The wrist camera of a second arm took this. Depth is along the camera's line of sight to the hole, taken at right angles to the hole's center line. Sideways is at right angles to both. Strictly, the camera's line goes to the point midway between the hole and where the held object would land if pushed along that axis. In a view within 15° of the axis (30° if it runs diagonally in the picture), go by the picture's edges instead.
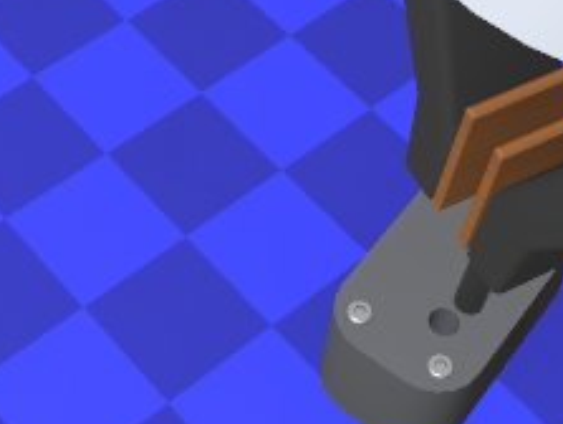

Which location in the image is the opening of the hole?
[444, 322]
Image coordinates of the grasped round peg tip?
[468, 301]
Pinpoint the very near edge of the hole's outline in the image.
[439, 335]
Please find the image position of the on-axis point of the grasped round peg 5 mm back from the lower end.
[475, 287]
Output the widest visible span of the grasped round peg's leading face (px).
31
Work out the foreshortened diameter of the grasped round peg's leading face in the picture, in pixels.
26
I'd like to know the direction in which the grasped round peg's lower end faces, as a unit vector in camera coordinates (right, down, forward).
[-0.06, 0.58, 0.81]
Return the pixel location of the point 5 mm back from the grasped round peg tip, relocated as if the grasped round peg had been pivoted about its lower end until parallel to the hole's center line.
[474, 285]
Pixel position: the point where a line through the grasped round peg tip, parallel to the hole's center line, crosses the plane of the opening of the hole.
[465, 311]
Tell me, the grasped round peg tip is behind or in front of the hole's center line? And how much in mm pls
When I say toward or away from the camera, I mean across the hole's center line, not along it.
3.3 mm behind
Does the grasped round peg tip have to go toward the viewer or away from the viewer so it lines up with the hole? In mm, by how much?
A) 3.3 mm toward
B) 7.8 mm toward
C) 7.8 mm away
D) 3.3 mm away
A
